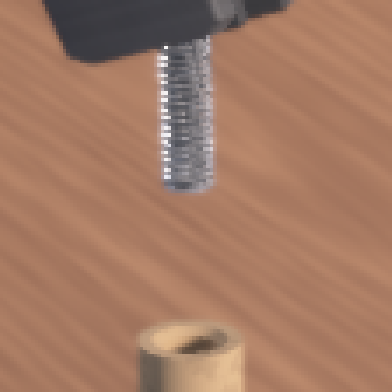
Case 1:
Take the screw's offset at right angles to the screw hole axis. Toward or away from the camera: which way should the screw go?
Toward the camera
